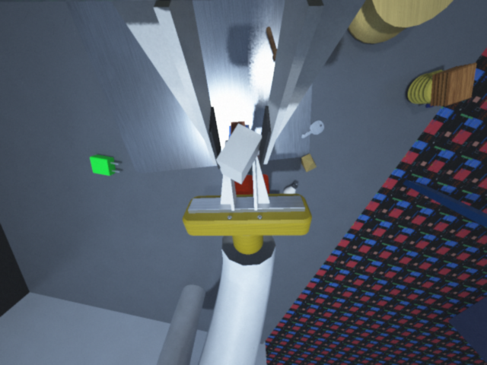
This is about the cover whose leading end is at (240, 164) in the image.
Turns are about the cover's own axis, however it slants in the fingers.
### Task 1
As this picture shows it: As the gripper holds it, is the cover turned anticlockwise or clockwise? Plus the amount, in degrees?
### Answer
29° clockwise
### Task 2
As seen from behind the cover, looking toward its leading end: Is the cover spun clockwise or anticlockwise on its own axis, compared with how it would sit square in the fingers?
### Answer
clockwise
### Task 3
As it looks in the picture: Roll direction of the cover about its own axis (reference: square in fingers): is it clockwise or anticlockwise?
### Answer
clockwise
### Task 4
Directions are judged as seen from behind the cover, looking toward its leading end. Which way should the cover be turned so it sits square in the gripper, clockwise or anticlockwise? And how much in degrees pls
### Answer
29° anticlockwise
